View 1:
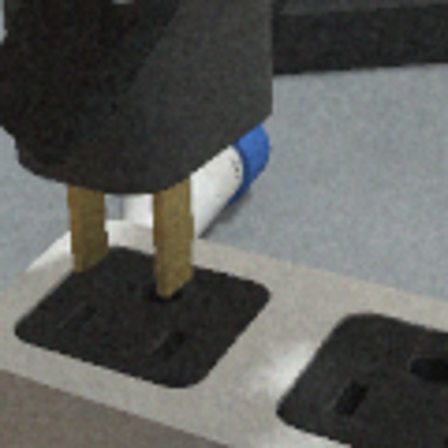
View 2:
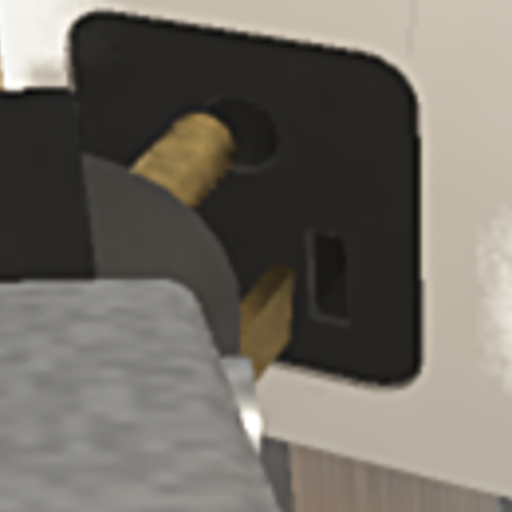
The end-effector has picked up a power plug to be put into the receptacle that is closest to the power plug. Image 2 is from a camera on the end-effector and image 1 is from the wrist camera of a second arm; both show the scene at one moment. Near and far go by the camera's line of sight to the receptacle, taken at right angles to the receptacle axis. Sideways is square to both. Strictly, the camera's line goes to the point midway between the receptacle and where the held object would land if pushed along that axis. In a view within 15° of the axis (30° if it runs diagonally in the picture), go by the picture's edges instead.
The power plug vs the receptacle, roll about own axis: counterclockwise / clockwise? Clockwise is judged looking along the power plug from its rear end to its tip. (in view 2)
clockwise
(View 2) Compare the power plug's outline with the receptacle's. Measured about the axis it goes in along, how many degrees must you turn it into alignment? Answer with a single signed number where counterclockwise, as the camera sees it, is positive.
+6 degrees
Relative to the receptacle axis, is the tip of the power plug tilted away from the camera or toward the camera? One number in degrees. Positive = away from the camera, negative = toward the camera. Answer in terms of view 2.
-2
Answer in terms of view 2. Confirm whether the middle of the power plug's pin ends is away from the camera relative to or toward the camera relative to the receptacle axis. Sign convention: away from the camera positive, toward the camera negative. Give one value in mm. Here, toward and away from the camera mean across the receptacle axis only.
-3
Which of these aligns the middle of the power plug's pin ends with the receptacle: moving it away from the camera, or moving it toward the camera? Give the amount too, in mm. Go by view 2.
away, 3 mm
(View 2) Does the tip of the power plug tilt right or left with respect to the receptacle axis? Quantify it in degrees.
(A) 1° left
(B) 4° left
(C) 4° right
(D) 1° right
C
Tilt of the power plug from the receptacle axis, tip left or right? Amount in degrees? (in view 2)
right, 4°
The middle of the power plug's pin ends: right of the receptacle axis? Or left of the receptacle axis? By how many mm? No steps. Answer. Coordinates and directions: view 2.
left, 2 mm
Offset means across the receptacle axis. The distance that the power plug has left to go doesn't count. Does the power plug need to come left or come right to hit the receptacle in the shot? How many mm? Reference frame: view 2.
Right, 2 mm
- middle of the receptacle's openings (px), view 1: (142, 311)
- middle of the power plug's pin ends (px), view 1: (153, 259)
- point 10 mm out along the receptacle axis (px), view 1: (142, 247)
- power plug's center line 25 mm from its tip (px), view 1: (142, 89)
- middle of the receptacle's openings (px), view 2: (242, 203)
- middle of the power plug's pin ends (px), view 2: (204, 209)
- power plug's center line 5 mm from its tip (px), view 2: (170, 248)
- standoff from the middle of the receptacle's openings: 6 mm
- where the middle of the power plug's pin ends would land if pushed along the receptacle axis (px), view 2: (238, 162)
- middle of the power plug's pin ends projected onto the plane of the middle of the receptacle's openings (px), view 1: (152, 298)
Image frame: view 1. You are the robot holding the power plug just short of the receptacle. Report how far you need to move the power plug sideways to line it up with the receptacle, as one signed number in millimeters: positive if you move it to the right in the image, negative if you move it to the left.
-1 mm
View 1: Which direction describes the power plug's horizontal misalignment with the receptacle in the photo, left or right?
Right
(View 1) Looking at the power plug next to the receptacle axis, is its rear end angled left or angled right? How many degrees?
left, 4°
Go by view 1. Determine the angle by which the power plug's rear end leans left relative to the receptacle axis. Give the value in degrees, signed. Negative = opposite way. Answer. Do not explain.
4
